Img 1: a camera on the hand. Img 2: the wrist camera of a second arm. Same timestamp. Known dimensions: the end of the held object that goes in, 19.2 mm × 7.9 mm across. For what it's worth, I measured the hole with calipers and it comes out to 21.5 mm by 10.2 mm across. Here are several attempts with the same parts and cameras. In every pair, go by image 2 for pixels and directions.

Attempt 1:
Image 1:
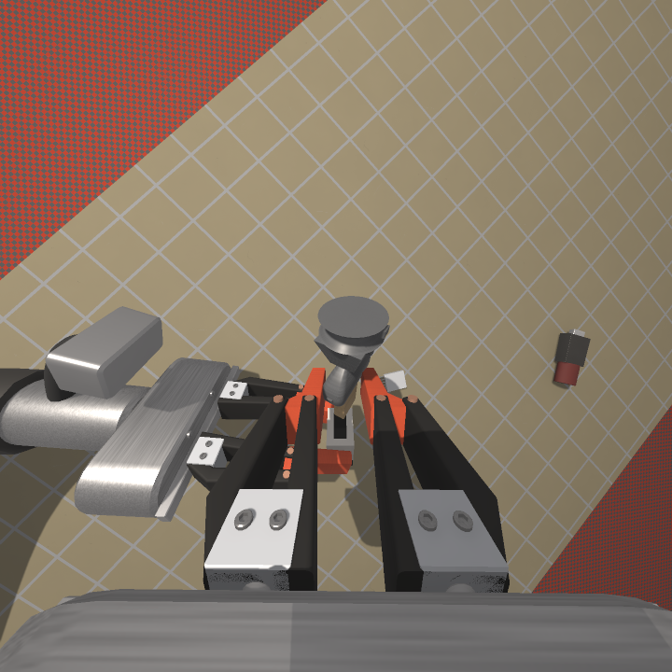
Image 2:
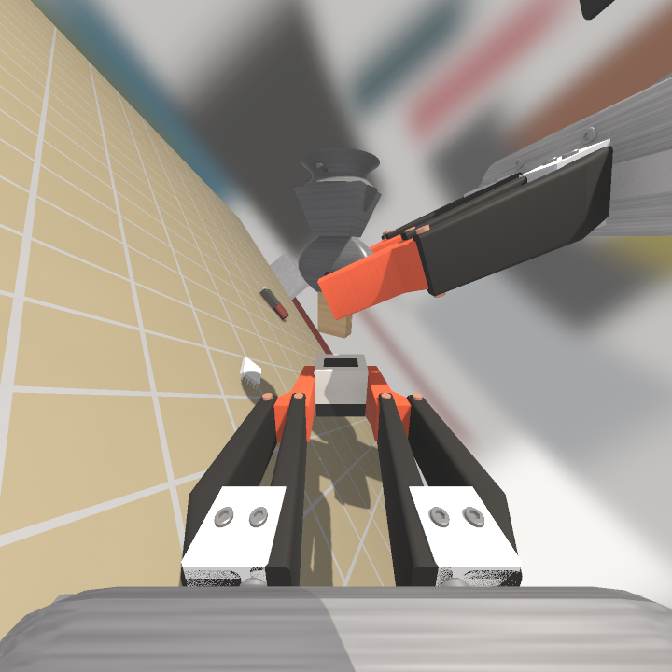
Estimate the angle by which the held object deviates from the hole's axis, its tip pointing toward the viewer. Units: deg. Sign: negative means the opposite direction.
2
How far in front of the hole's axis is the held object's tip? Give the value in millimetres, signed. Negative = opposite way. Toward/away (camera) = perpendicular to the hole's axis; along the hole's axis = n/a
-3.6
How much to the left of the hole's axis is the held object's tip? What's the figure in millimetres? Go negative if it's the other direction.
4.1
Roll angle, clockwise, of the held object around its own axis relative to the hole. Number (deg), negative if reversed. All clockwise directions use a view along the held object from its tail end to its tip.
29
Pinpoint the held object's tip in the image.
[334, 333]
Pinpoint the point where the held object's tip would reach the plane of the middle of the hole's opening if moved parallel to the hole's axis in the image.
[334, 359]

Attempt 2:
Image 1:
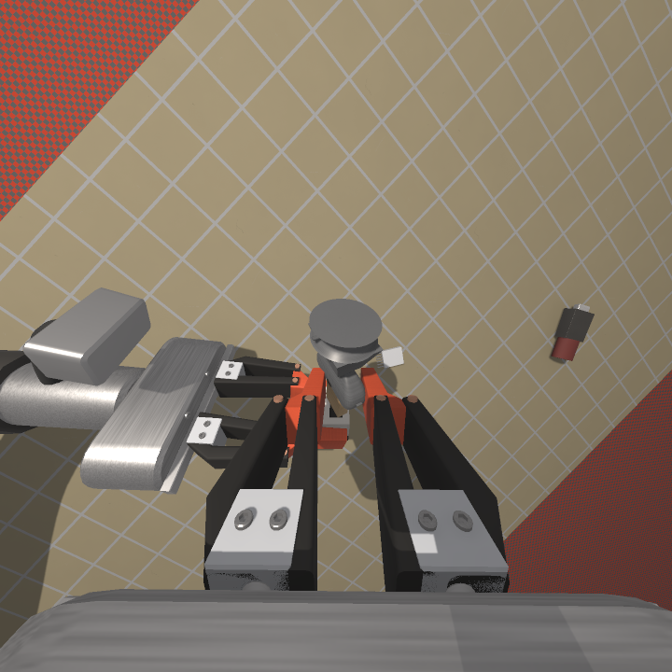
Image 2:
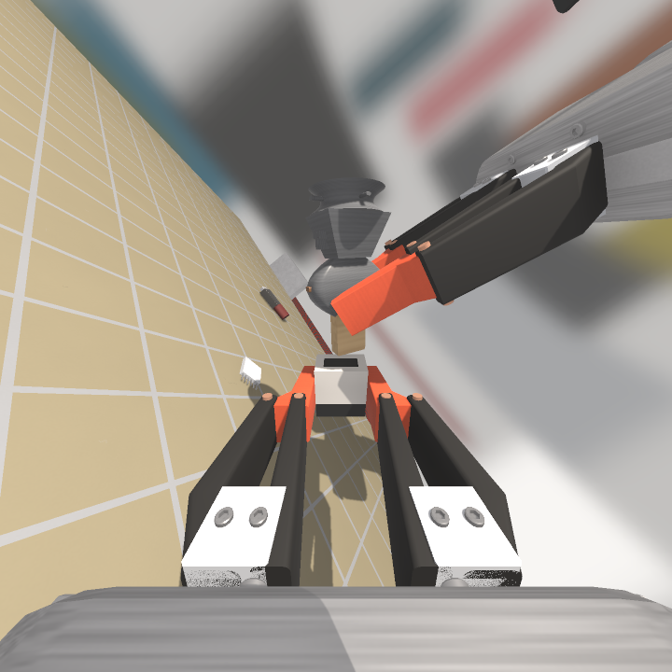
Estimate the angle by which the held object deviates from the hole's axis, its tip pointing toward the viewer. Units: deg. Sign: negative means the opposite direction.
4
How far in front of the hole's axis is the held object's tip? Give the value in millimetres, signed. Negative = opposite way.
-0.5
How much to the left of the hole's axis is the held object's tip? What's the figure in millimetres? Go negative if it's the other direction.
-4.7
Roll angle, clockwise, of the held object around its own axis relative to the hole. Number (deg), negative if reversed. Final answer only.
-28
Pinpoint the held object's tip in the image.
[348, 350]
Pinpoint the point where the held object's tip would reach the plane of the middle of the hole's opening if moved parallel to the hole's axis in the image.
[348, 362]
